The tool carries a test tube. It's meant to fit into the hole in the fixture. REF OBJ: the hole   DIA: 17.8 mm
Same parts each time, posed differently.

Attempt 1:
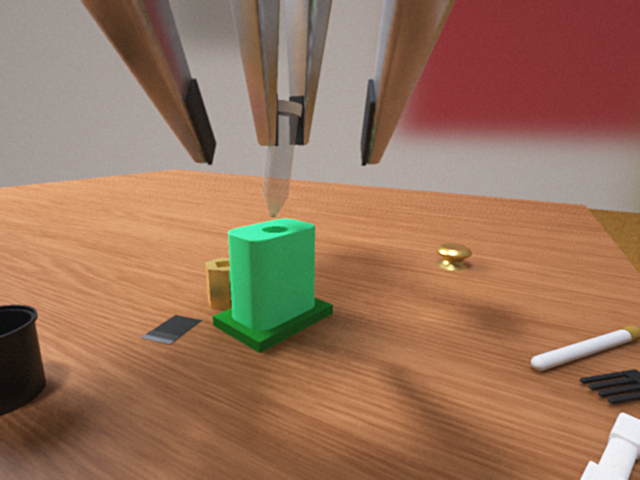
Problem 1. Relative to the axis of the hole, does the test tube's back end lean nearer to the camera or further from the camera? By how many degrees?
further, 4.8°

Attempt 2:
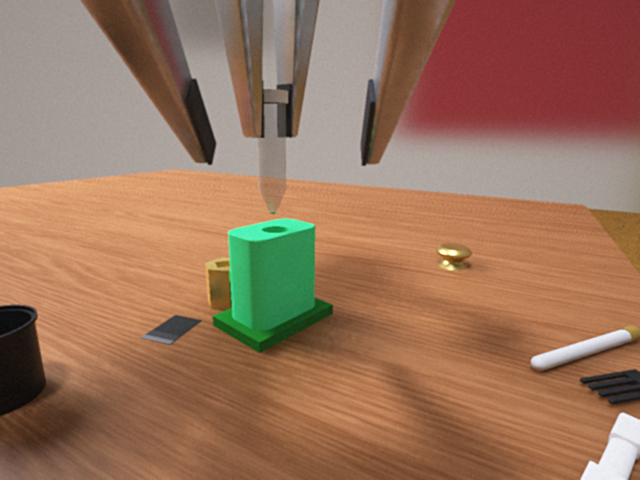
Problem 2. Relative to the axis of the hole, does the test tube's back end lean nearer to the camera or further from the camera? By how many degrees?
0.0°

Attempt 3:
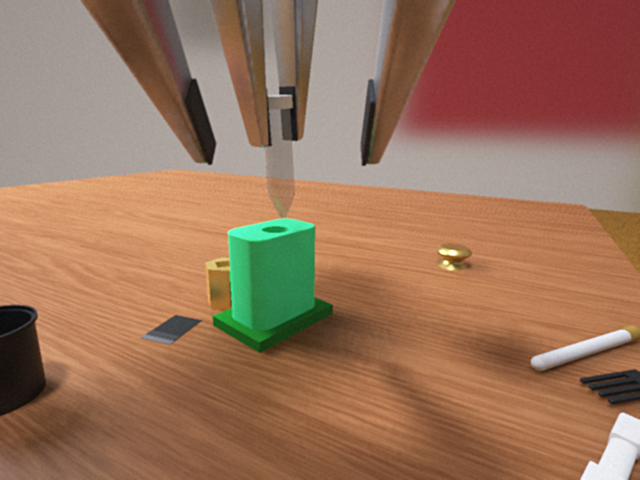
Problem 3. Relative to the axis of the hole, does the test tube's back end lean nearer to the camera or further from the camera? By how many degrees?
nearer, 6.4°

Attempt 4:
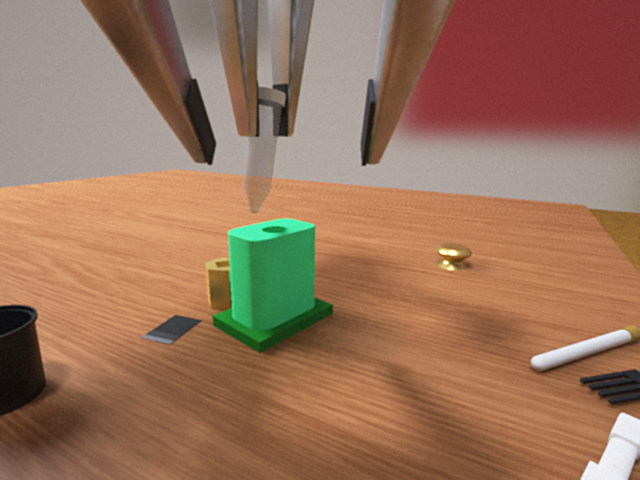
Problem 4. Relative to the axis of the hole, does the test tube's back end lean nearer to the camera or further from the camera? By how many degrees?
further, 6.6°

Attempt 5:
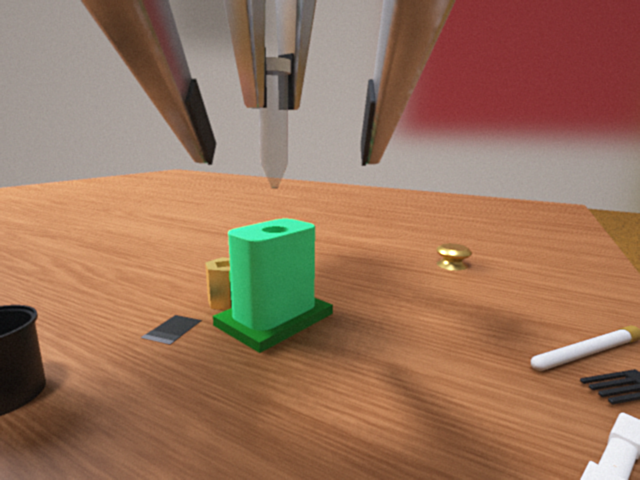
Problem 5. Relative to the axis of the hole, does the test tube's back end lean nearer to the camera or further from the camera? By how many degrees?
0.0°

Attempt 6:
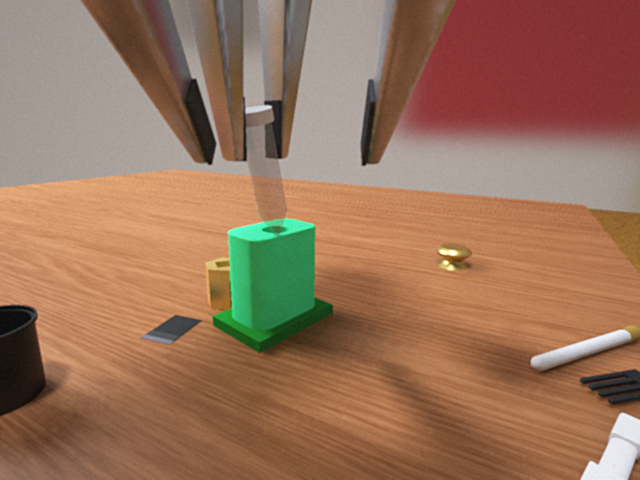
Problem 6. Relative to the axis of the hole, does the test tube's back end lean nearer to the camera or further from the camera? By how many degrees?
nearer, 10.8°

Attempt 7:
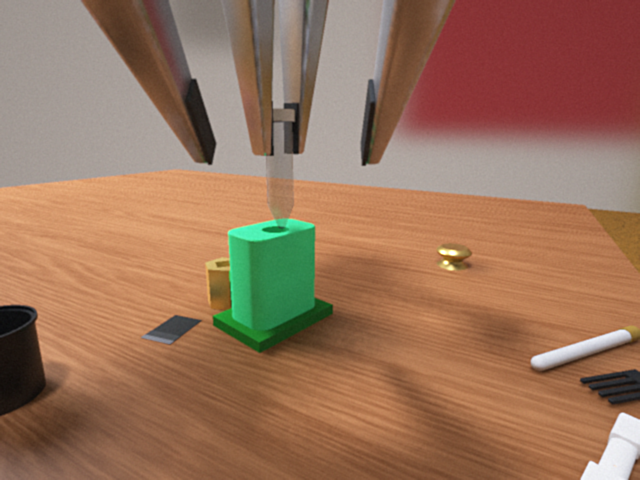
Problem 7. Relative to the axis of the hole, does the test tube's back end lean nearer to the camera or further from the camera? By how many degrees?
further, 1.8°

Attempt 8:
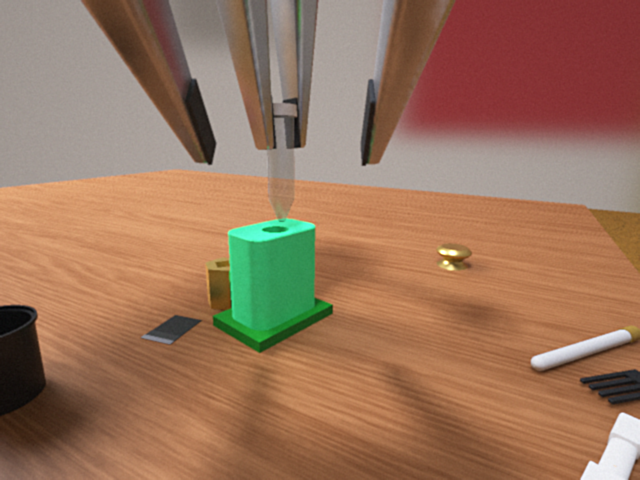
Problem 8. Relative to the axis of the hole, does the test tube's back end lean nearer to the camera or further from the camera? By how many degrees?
further, 3.8°
